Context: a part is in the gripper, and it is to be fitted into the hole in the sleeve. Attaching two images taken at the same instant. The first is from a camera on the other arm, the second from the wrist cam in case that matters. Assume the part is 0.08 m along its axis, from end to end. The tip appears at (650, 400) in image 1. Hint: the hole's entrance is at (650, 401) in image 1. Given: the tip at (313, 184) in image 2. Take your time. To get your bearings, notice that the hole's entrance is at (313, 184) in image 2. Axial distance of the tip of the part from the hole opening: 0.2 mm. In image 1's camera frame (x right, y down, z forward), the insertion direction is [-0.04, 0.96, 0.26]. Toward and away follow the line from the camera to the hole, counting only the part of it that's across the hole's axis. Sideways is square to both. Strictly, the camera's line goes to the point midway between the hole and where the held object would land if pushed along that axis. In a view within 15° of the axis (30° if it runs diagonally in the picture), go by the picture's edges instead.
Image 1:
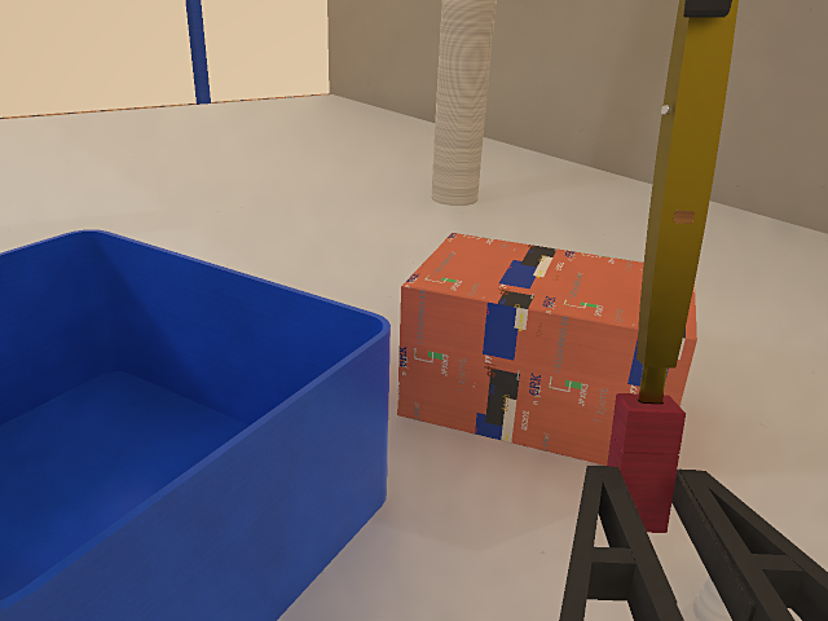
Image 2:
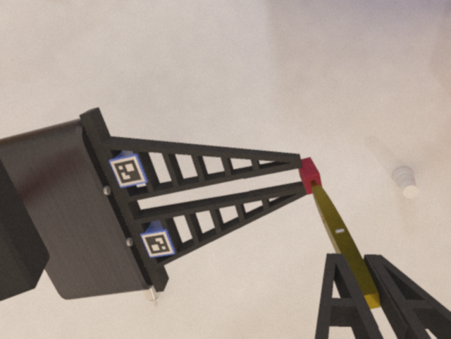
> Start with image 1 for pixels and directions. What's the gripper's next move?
It's lined up and straight, so slide it straight in.
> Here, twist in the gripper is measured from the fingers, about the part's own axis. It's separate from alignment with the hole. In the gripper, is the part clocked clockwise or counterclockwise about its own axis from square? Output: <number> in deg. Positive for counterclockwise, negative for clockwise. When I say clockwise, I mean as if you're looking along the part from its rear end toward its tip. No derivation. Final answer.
+17
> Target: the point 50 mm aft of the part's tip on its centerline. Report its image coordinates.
(693, 104)
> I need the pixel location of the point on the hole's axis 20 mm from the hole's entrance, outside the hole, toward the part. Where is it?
(666, 291)
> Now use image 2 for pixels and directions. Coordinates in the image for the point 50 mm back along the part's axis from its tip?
(342, 241)
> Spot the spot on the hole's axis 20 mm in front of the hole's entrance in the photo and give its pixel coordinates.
(323, 203)
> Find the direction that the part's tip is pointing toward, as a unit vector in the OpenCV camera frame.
[0.01, -0.39, 0.92]
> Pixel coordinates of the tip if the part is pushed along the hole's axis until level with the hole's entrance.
(313, 184)
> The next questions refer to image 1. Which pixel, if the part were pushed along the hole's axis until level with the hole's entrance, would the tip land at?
(650, 401)
